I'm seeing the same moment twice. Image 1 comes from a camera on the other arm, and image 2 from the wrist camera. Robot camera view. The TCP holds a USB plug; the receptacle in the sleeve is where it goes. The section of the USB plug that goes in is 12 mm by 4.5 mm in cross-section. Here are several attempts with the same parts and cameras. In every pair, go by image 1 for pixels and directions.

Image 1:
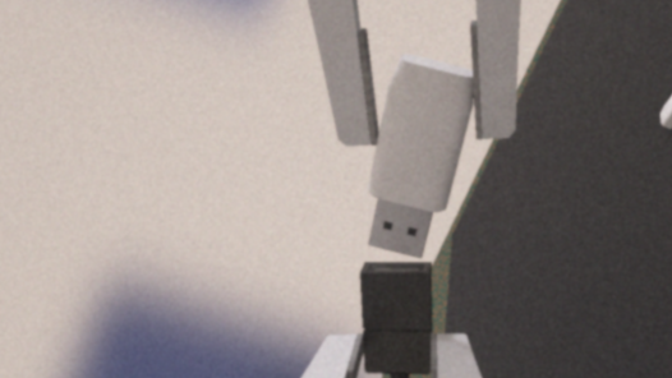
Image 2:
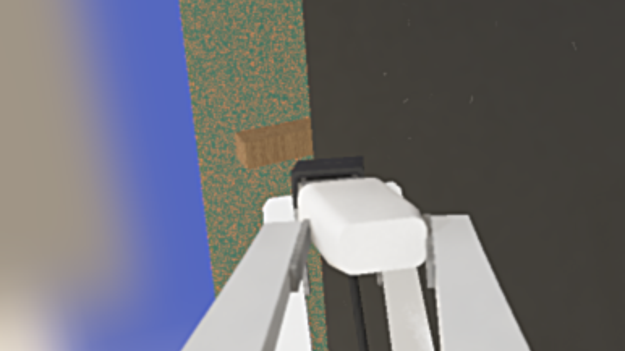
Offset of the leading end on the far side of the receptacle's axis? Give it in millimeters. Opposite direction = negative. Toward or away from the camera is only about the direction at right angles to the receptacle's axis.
0.0
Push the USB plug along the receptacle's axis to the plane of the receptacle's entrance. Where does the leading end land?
[396, 267]

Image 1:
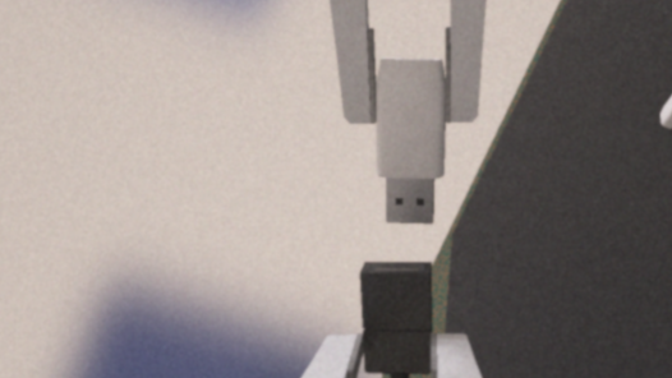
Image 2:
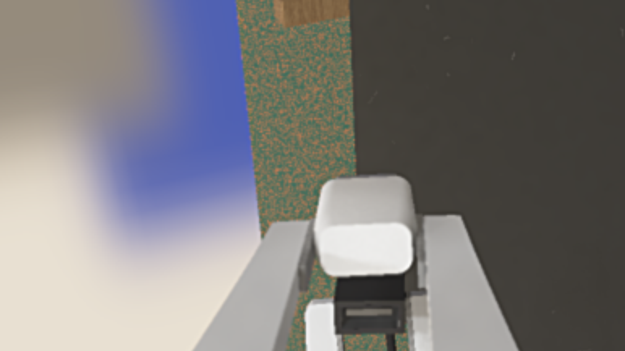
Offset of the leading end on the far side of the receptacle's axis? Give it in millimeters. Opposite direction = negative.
+29.6
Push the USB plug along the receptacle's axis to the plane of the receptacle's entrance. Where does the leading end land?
[410, 229]

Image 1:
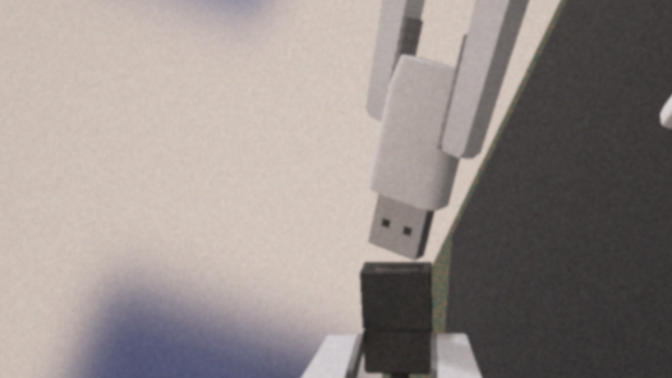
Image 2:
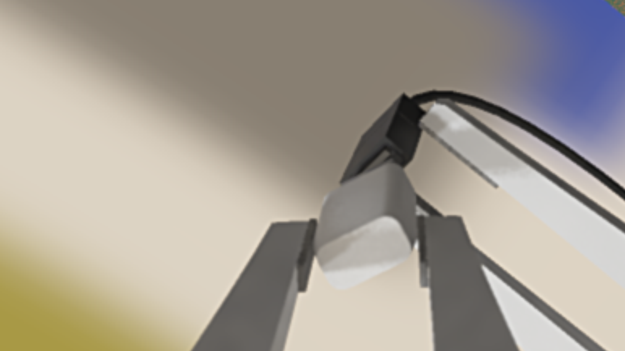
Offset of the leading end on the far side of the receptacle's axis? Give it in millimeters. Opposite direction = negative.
+0.1
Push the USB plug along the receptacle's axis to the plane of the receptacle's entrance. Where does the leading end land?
[396, 267]

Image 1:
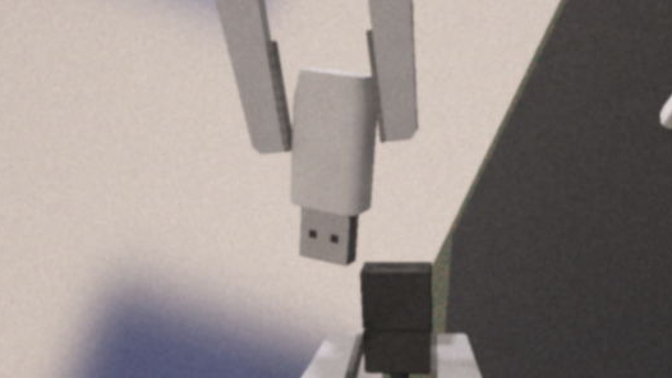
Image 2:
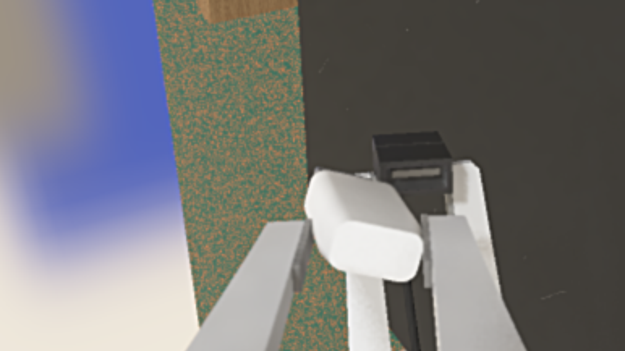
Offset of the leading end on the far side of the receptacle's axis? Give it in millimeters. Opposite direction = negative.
+3.1
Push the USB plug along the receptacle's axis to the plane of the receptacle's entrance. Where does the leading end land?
[327, 266]

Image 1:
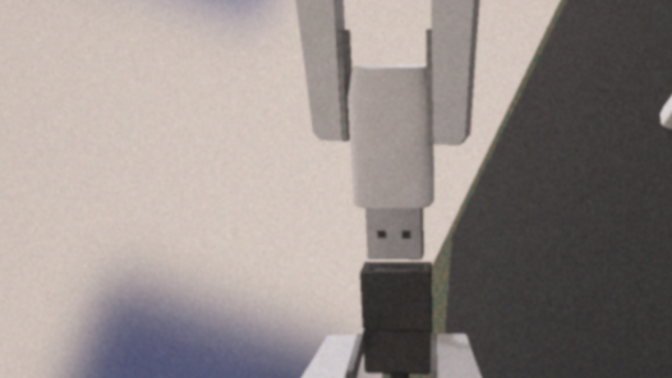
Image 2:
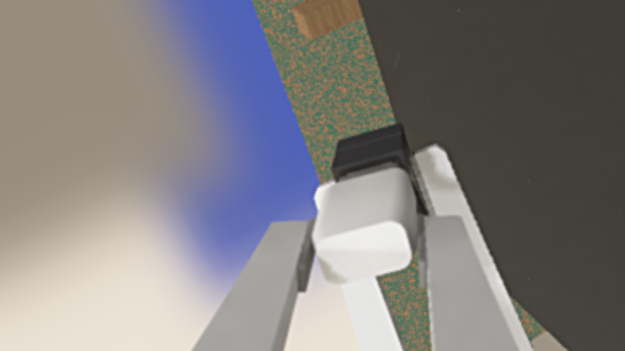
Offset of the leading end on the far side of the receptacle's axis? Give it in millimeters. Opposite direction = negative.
-0.1
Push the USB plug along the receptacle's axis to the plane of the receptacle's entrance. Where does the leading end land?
[396, 267]

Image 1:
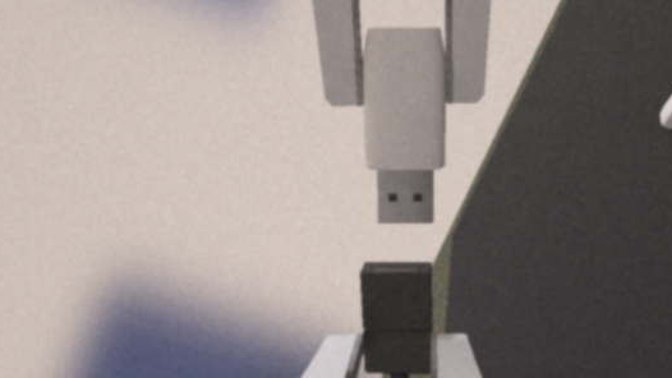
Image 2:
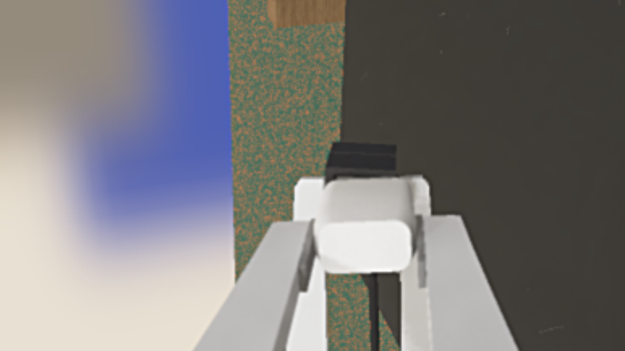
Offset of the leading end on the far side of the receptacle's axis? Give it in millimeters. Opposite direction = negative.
+2.1
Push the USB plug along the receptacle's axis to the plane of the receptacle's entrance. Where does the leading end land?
[406, 263]
